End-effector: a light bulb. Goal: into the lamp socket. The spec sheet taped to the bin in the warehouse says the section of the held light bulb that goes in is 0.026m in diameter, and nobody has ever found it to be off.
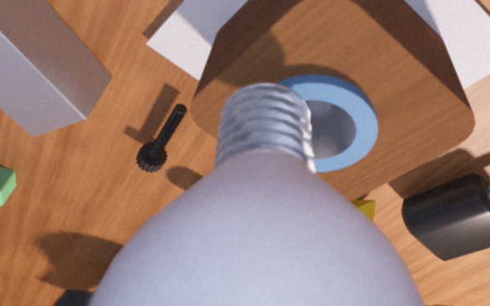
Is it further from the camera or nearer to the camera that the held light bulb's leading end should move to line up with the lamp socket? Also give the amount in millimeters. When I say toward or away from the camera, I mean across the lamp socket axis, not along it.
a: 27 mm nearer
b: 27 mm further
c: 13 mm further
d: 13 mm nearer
c
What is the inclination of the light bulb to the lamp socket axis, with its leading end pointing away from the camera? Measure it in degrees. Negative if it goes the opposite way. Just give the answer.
2
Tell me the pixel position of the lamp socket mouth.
(313, 131)
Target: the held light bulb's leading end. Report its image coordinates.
(265, 114)
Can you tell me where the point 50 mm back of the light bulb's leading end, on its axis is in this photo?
(260, 290)
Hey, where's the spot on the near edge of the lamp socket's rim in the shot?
(317, 100)
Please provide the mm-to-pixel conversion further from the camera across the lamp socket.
2.2
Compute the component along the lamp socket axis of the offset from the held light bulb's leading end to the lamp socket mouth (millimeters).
7 mm
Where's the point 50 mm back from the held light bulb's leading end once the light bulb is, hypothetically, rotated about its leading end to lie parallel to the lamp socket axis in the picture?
(238, 292)
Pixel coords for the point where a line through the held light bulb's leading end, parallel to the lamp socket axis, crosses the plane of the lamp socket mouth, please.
(268, 97)
